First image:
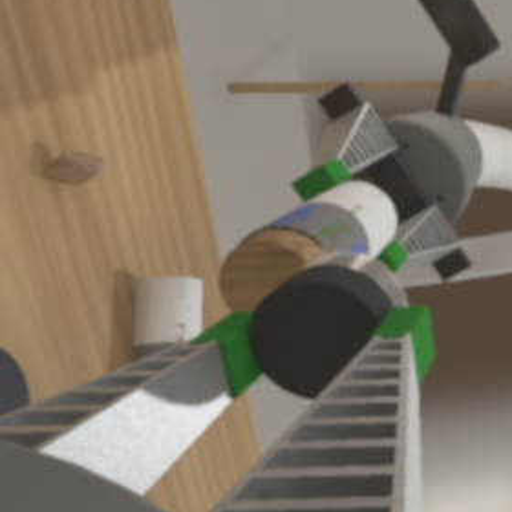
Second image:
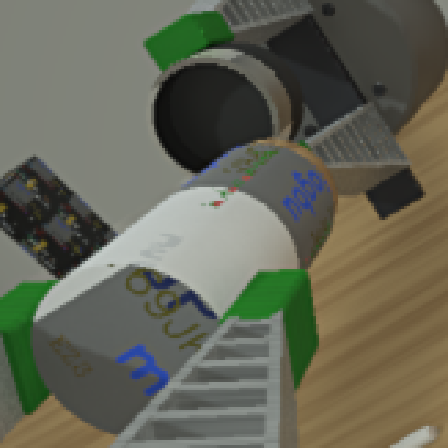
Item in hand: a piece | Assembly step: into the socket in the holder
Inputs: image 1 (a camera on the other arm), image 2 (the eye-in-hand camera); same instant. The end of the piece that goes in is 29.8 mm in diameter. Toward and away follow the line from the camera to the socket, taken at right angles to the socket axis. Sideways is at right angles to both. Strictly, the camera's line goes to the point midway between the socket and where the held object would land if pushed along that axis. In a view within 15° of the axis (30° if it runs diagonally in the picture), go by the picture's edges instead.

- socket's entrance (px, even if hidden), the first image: (349, 305)
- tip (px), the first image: (269, 287)
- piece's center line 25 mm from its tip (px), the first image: (304, 260)
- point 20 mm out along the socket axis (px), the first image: (370, 280)
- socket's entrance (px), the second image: (212, 122)
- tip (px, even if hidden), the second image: (280, 193)
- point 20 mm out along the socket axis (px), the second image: (180, 143)
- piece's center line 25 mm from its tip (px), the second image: (248, 228)
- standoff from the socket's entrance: 3.9 mm
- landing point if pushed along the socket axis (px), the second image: (285, 188)
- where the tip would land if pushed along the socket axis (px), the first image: (263, 292)

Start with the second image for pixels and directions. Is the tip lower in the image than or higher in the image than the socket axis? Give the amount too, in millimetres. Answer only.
lower, 17.8 mm

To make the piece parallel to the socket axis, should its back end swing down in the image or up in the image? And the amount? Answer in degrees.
0 degrees
